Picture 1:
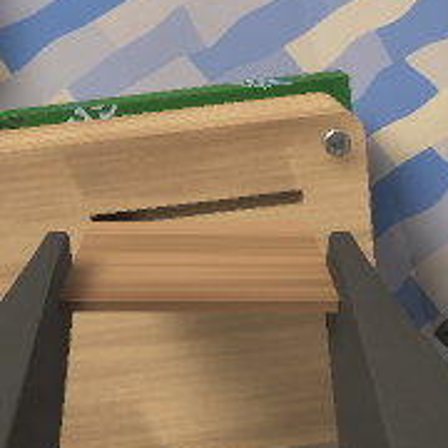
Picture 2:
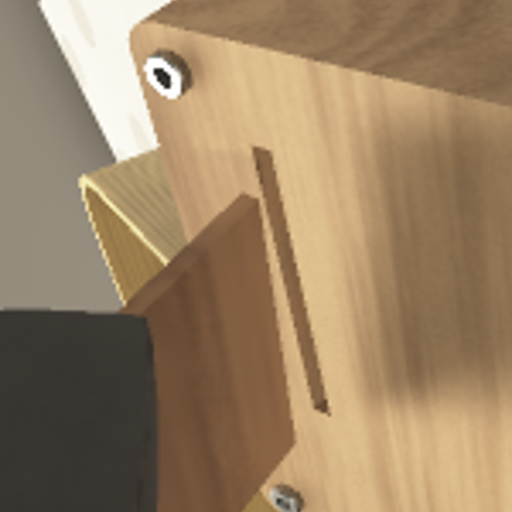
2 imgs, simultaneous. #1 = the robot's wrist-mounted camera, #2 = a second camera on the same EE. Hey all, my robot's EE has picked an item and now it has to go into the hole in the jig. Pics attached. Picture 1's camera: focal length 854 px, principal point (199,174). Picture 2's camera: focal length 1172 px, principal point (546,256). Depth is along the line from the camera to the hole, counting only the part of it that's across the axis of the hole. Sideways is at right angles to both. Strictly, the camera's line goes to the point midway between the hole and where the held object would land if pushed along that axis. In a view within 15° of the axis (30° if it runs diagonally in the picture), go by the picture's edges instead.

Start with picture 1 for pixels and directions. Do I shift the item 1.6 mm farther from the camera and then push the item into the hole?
No. That move goes the wrong way. Twist the item 7 degrees counterclockwise, as seen from its rear end. Shift the item 1.6 mm closer to the camera. Then slide it straight in.
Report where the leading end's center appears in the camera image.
(199,226)
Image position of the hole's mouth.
(196,209)
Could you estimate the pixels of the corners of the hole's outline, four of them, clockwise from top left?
(89,215), (302,189), (303,202), (91,228)
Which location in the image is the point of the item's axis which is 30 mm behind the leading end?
(199,290)
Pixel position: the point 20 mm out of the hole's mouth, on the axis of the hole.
(200,241)
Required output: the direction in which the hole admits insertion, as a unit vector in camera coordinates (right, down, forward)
[-0.03, -0.24, 0.97]
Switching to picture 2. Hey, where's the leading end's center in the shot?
(272,329)
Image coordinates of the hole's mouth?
(294,292)
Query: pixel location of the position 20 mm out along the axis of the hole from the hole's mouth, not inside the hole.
(182,406)
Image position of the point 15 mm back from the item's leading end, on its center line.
(188,423)
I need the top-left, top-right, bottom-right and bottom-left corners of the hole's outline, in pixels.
(250,145), (270,150), (330,415), (313,409)
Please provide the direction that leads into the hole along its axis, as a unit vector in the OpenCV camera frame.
[0.45, -0.58, 0.68]
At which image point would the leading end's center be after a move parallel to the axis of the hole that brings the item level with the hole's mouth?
(305,296)
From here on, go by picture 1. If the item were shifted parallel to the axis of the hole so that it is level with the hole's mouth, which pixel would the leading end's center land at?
(198,216)
